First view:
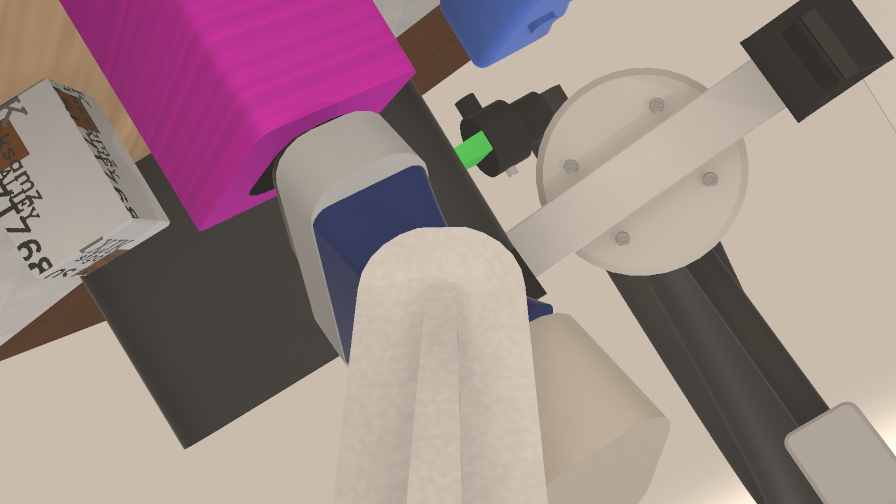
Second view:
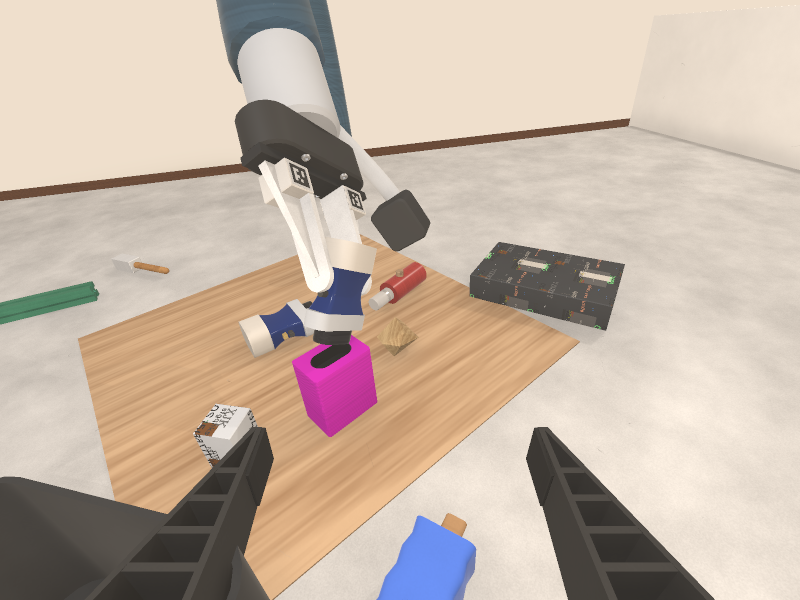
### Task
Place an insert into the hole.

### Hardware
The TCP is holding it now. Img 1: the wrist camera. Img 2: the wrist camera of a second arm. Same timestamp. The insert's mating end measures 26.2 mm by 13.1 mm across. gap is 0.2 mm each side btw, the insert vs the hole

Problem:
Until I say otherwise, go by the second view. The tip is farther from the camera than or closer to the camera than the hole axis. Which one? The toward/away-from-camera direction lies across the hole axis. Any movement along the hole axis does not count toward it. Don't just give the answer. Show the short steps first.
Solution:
The second view: tip at (331, 341), hole at (331, 354)
The first view: tip at (320, 194), hole at (300, 156)
Let g be the gap along the axis, d the offset away from the second view's camera, and s the offset to the right in the second view
s ≈ 1.6 mm
In the second view it looks 7.3 mm out along the axis: 0.77 g + 0.64 d = 7.3
In the first view it looks 6.2 mm out along the axis: 0.98 g - 0.16 d - 0.11 s = 6.2
Solving: g = 7.0 mm, d = 3.0 mm
Answer: Farther
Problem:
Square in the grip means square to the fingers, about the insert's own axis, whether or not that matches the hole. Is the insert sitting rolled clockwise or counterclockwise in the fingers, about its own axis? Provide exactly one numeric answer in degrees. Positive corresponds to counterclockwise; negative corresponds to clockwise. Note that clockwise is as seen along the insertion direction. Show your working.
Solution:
Across its tip, its midline runs from (323, 339) to (339, 344)
Square in the fingers, that would run from (323, 339) to (339, 344)
So it's rolled about 0°
Answer: 0
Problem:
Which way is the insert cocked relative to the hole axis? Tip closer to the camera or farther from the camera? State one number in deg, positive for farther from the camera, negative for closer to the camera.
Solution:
-26
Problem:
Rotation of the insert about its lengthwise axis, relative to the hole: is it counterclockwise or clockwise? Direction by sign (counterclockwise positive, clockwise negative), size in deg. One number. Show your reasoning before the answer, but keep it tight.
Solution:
Across its tip, its midline runs from (323, 339) to (339, 344)
Matched to the hole, that would run from (325, 339) to (337, 344)
So it's rolled about 13° counterclockwise
Answer: 13
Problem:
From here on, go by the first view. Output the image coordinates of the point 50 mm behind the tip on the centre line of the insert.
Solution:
(528, 458)
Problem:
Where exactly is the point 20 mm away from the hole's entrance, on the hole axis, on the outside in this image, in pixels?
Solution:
(369, 271)
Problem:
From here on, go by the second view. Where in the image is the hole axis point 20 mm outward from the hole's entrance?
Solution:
(325, 327)
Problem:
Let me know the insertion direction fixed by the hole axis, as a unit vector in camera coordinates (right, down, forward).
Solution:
[0.07, 0.83, 0.55]
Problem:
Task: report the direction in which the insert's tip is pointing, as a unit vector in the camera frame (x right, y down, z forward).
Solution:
[-0.20, 0.98, 0.06]
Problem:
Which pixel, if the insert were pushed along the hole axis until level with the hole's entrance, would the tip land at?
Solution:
(333, 350)
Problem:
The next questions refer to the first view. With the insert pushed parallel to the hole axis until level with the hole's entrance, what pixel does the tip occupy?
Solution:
(295, 154)
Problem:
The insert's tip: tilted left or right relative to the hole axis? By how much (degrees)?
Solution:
Left, 5°
